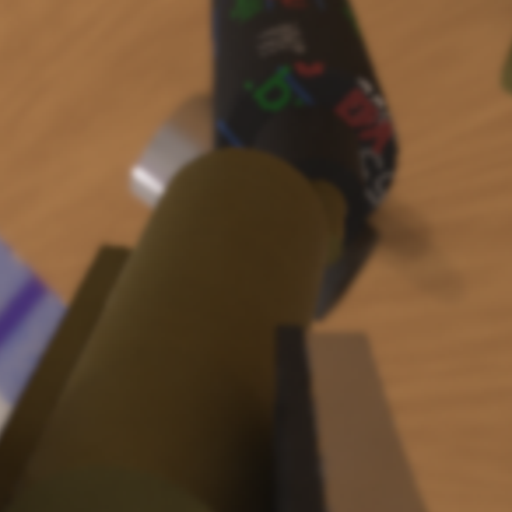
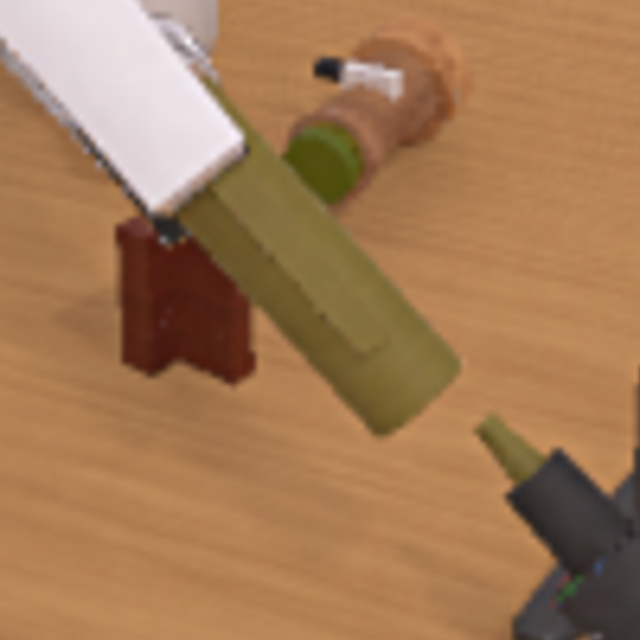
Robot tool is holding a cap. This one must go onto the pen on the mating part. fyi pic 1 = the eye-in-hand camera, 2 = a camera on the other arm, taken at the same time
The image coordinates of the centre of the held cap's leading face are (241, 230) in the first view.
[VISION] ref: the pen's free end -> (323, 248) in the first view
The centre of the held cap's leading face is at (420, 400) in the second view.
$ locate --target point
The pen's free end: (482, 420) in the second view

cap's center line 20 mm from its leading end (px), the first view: (200, 348)
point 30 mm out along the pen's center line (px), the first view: (357, 437)
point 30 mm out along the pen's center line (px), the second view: (320, 247)
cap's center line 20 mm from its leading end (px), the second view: (311, 279)
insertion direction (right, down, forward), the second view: [0.68, 0.73, -0.02]
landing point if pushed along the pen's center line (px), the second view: (460, 443)
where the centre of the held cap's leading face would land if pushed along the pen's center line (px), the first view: (239, 196)

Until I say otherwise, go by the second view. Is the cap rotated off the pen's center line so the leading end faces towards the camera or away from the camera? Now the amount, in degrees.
9° away

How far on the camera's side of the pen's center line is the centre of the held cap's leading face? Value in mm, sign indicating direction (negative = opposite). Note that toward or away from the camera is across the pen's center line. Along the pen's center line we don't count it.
7.7

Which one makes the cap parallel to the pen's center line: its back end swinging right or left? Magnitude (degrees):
1° left

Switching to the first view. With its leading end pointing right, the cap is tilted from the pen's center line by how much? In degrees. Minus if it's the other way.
9

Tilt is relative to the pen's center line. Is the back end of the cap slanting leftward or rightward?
It slants leftward.
